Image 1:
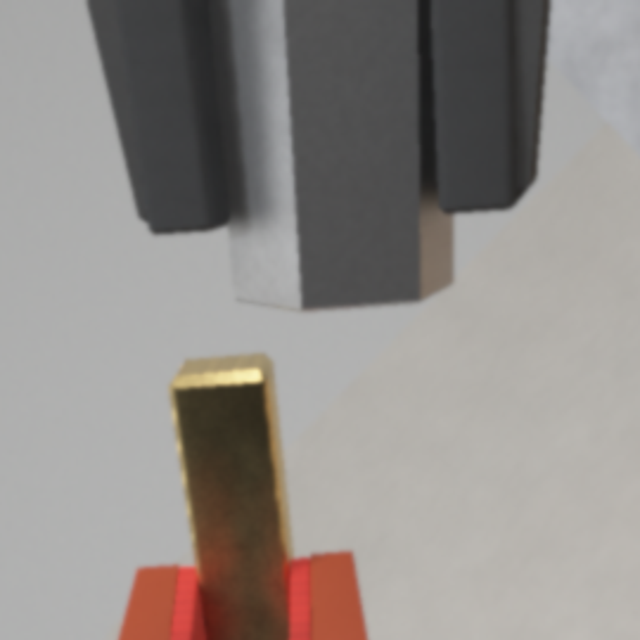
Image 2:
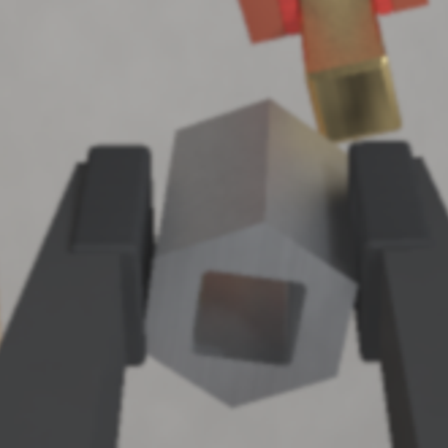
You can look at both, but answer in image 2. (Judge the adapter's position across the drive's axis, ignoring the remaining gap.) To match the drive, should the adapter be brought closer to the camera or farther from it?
Closer
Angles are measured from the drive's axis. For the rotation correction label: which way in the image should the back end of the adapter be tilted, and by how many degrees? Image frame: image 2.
Right, 2°
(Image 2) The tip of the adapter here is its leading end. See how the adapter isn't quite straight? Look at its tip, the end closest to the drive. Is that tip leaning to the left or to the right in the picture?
Right
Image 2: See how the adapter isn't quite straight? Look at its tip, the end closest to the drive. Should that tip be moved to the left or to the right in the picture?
Left
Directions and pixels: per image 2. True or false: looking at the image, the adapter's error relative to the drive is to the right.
False
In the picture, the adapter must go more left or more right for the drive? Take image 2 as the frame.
More right
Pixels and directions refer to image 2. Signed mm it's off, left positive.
12 mm
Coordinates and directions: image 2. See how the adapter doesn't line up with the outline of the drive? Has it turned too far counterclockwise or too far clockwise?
clockwise
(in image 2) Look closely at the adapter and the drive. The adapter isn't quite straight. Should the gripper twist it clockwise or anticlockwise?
anticlockwise
